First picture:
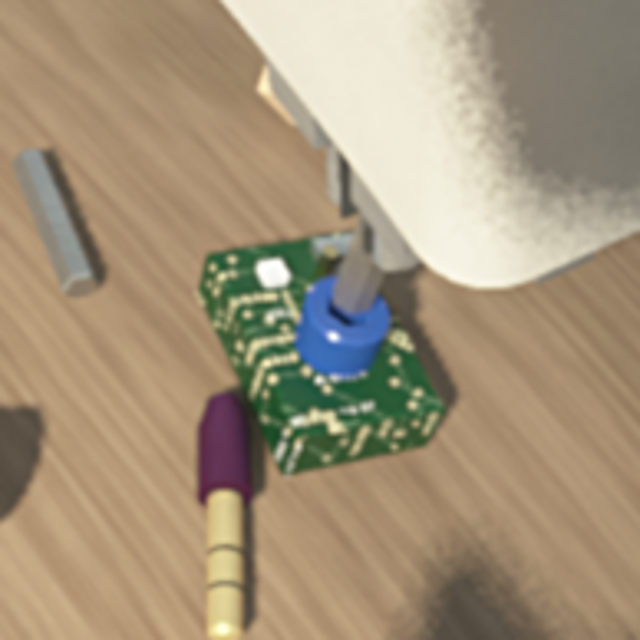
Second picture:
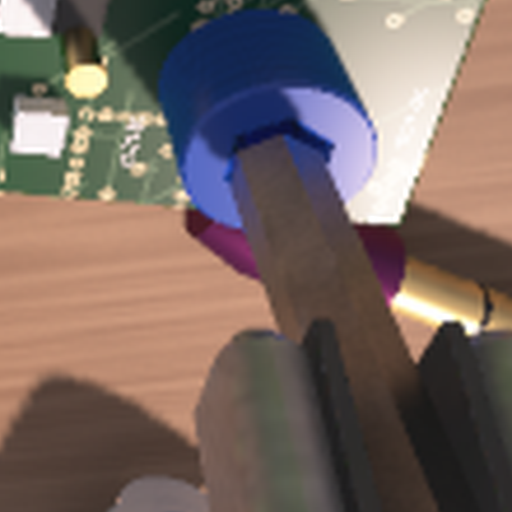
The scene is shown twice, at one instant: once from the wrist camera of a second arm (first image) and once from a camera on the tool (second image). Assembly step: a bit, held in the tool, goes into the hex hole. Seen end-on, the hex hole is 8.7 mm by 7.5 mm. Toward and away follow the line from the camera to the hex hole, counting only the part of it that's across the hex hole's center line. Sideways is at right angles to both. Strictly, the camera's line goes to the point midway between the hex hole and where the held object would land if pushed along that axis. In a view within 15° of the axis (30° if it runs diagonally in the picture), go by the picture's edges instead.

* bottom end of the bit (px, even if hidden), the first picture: (350, 300)
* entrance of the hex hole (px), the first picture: (348, 308)
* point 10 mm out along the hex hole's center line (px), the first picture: (361, 274)
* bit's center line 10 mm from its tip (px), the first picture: (364, 266)
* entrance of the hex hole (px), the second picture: (279, 162)
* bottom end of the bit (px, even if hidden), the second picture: (274, 167)
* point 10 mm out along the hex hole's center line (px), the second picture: (310, 246)
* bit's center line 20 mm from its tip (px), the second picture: (346, 352)
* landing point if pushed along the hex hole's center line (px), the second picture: (270, 157)
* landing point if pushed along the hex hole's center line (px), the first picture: (348, 304)

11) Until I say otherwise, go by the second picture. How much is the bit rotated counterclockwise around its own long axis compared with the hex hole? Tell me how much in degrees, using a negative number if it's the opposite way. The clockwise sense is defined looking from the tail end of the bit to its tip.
5.8

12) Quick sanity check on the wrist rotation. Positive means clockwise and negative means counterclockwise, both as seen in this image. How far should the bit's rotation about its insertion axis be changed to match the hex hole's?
5.8°

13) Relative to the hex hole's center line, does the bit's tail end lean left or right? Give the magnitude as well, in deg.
0.8° right

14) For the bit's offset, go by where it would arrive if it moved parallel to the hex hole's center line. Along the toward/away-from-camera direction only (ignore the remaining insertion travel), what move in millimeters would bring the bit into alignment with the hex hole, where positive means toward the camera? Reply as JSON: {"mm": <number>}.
{"mm": -0.8}

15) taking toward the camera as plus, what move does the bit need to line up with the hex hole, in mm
-0.8 mm
